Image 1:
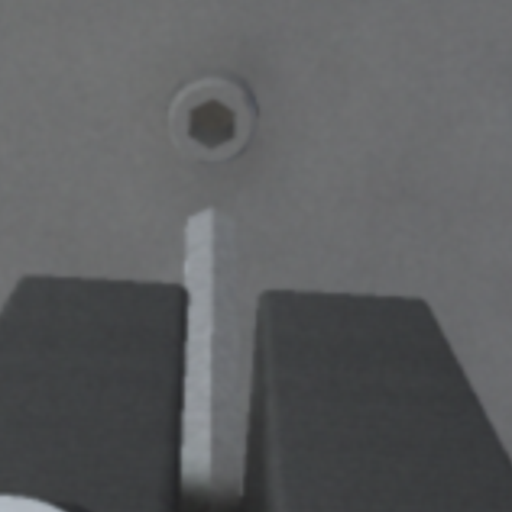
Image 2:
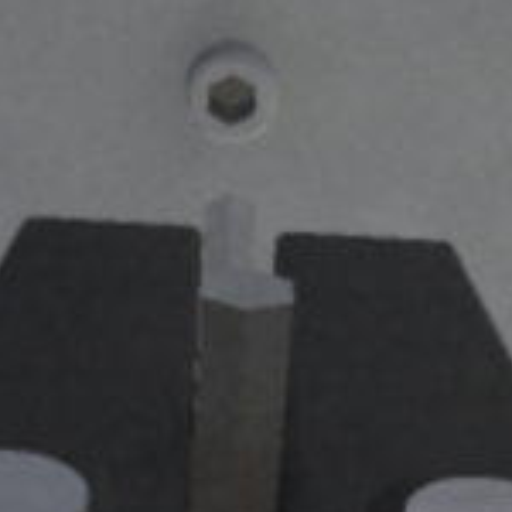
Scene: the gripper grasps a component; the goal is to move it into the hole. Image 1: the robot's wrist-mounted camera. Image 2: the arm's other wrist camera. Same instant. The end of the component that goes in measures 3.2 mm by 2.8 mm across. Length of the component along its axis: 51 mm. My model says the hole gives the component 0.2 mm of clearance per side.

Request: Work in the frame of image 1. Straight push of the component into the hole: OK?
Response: Yes. It's lined up and straight, so slide it straight in.
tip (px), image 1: (210,231)
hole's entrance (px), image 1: (212,124)
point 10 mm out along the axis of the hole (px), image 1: (211,170)
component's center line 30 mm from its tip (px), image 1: (208,464)
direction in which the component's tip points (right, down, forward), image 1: [0.00, -0.46, 0.89]
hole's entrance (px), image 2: (231,100)
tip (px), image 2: (229,216)
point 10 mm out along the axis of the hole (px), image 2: (231,152)
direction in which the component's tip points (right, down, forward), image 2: [0.01, -0.46, 0.89]
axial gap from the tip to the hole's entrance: 20.9 mm
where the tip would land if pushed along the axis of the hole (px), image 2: (231,98)
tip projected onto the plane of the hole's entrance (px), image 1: (212,125)
